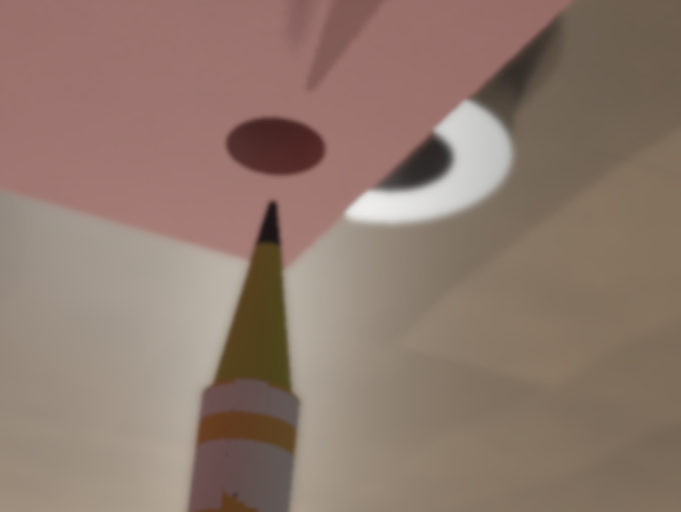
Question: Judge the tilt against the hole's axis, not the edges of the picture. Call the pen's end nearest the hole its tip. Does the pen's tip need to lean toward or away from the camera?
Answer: It needs to lean toward the camera.
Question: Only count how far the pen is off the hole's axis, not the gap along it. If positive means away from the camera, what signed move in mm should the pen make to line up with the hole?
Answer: +0.6 mm
